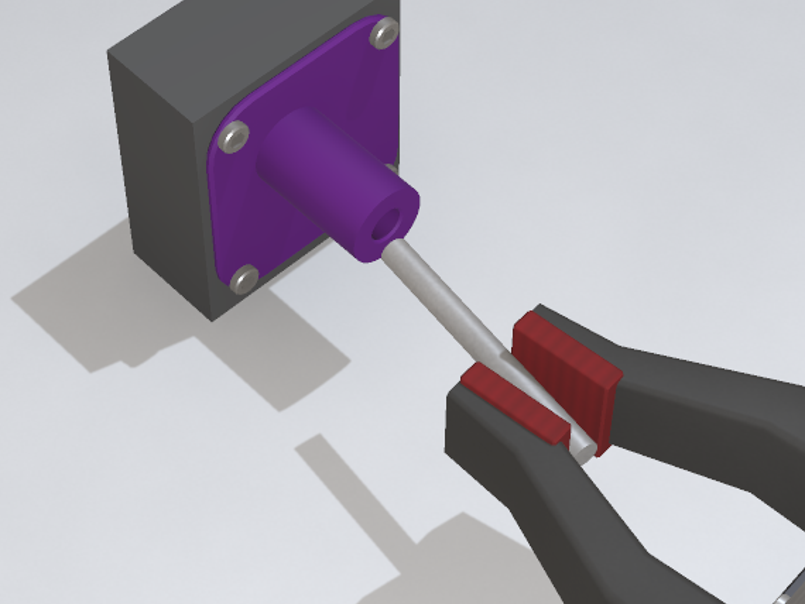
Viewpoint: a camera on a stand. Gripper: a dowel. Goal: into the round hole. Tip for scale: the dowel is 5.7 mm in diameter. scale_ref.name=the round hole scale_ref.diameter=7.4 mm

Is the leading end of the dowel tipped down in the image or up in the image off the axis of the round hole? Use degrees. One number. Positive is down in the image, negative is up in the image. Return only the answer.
-6
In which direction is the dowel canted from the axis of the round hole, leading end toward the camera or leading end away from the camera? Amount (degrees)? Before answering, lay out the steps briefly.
If it were straight, the dowel would be seen about 63° from end-on
It's seen about 60° from end-on
Its tail end leans 63 - 60 = 3° toward the camera, so its leading end points away from the camera
=> 3° away
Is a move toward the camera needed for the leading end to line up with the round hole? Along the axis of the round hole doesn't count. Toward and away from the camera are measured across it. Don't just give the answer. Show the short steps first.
Leading end at [393, 250], round hole at [387, 225]
Gap along the axis ≈ 9.2 mm
Pushed straight in, it lands at [360, 222]
Its miss has a component of 23.3 px toward the camera
Scale that way ≈ 2.43 px/mm
Offset = 23.3 / 2.43 = 9.6 mm
=> No
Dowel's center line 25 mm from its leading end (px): [474, 337]
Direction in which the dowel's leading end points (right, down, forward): [-0.60, -0.67, 0.45]
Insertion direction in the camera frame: [-0.69, -0.60, 0.40]
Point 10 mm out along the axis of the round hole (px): [423, 255]
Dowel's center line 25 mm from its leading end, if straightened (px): [487, 328]
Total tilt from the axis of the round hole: 7°
